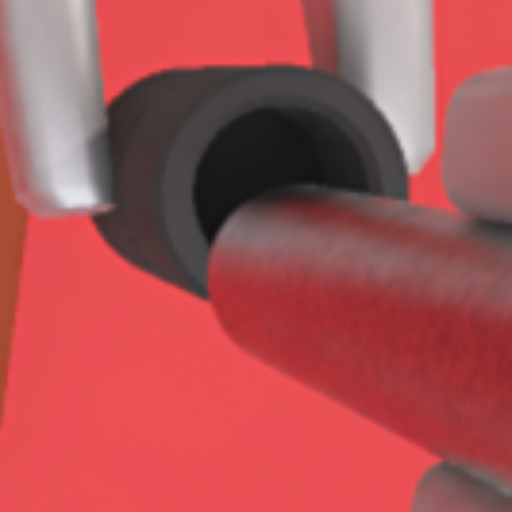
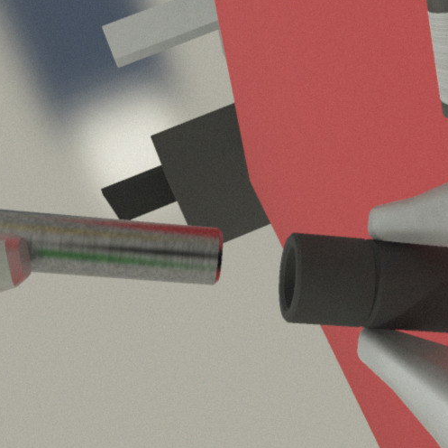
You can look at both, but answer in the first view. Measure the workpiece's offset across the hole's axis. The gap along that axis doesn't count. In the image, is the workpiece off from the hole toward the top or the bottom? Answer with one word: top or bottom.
bottom
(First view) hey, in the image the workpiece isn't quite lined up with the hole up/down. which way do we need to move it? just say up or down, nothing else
up
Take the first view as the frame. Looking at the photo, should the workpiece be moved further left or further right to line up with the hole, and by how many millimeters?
Further right, 2 mm
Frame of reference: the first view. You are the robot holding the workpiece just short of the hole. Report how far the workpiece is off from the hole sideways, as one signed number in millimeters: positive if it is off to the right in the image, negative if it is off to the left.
-2 mm
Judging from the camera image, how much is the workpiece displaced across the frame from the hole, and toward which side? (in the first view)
2 mm toward the left
